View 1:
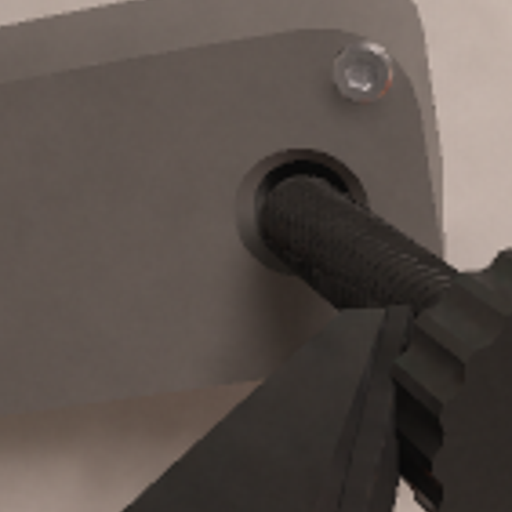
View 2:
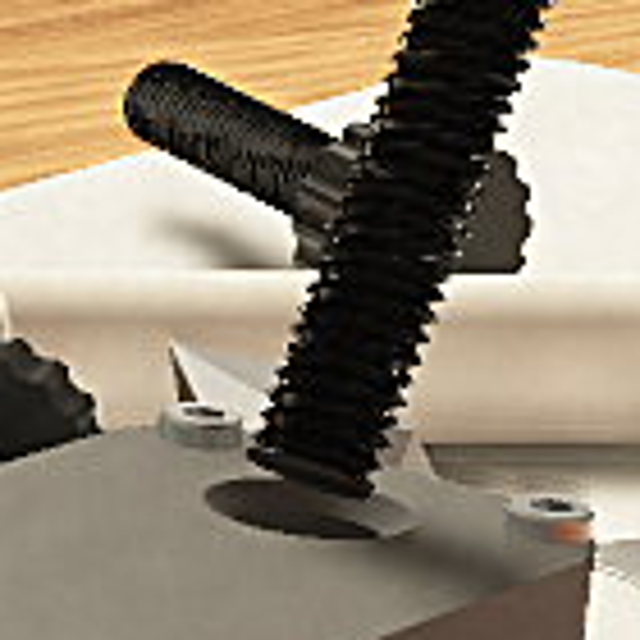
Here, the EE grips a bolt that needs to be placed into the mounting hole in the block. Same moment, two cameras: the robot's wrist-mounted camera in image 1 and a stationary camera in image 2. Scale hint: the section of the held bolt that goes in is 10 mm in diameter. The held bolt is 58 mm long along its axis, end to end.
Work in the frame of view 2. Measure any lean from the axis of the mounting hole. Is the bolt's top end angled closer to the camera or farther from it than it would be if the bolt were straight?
It's angled farther from the camera.

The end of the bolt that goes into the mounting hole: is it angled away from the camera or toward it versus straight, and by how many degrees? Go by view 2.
Toward the camera, 23°

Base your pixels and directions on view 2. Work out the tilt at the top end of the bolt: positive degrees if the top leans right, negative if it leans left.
+13°

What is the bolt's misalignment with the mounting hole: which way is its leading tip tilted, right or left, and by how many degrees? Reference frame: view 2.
Left, 13 degrees

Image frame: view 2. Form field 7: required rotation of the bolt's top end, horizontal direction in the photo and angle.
Left, 13°
